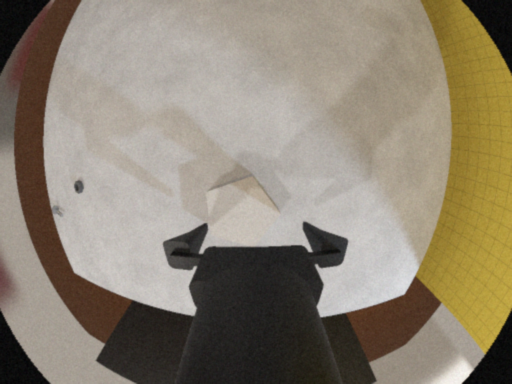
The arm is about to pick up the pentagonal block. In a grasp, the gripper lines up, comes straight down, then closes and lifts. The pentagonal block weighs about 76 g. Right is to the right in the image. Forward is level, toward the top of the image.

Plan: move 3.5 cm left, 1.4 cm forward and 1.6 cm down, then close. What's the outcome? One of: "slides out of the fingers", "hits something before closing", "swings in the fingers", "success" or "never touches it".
hits something before closing

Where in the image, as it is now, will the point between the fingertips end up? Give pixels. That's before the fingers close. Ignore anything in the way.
[223, 208]

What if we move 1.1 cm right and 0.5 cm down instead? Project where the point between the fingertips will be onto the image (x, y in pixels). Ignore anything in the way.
[265, 224]

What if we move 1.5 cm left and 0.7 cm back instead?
[241, 232]

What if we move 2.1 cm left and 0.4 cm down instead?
[235, 225]
